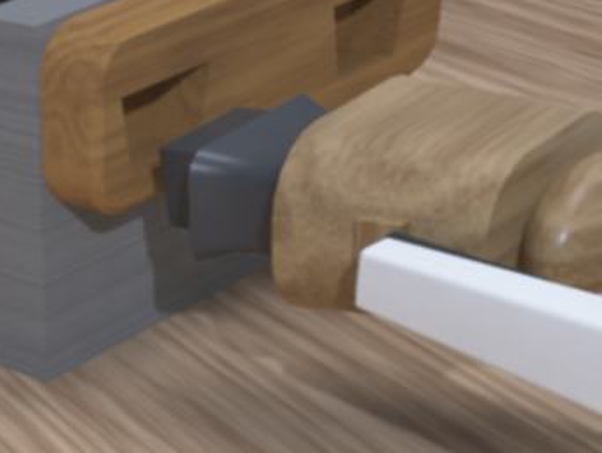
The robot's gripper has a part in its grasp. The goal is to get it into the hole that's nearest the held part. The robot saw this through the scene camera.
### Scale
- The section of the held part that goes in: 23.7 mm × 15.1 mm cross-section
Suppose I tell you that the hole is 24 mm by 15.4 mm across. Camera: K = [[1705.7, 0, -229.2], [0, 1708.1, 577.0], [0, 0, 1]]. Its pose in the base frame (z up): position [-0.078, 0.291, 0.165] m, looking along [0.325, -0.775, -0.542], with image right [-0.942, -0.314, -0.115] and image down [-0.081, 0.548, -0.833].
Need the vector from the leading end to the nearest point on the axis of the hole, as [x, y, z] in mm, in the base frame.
[0.4, 0.6, 7.6]
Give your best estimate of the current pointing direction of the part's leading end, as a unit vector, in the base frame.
[0.89, -0.45, -0.05]
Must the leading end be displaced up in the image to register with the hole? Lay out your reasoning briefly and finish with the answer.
Leading end at (196, 168), hole at (166, 121)
Gap along the axis ≈ 6.3 mm
Pushed straight in, it lands at (168, 161)
Its miss has a component of 38.5 px down in the image
Scale that way ≈ 5.84 px/mm
Offset = 38.5 / 5.84 = 6.6 mm
Answer: yes
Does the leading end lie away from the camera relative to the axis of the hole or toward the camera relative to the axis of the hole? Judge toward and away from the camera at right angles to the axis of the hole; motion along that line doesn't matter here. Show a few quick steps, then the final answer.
Leading end at (196, 168), hole at (166, 121)
Gap along the axis ≈ 6.3 mm
Pushed straight in, it lands at (168, 161)
Its miss has a component of 12.8 px away from the camera
Scale that way ≈ 3.38 px/mm
Offset = 12.8 / 3.38 = 3.8 mm
Answer: away
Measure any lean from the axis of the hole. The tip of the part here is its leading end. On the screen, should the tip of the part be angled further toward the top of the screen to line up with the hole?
Yes
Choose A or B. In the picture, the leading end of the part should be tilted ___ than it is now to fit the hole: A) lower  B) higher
B
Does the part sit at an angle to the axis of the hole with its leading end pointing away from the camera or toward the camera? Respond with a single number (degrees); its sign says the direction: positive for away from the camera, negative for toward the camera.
-3
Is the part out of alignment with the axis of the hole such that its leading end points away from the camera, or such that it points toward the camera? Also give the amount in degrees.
3 degrees toward
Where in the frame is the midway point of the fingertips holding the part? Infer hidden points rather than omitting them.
(489, 209)
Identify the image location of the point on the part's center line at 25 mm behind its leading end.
(323, 186)
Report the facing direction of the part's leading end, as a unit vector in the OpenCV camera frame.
[-0.69, -0.28, 0.67]
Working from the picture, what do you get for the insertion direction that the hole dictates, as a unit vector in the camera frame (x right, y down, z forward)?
[-0.63, -0.36, 0.69]
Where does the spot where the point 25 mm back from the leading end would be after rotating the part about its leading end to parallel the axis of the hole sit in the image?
(315, 197)
